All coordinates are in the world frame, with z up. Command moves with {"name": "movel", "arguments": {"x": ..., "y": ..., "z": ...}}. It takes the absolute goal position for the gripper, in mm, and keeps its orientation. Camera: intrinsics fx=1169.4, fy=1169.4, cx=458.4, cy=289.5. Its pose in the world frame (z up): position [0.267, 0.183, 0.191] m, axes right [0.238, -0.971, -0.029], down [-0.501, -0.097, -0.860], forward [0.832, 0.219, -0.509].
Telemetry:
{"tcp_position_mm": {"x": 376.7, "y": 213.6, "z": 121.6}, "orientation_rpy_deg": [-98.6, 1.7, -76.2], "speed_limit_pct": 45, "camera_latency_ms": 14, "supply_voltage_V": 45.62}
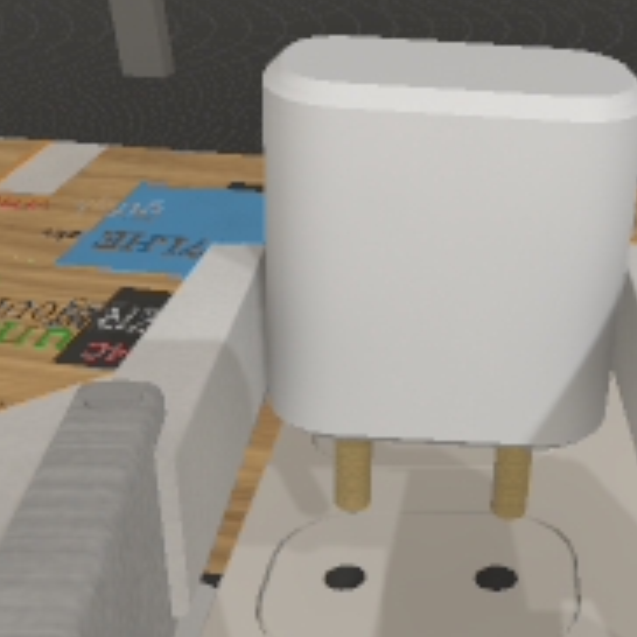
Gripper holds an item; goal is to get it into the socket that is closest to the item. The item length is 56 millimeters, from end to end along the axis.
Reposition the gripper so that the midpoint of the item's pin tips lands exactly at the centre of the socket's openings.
{"name": "movel", "arguments": {"x": 374.9, "y": 214.8, "z": 111.4}}
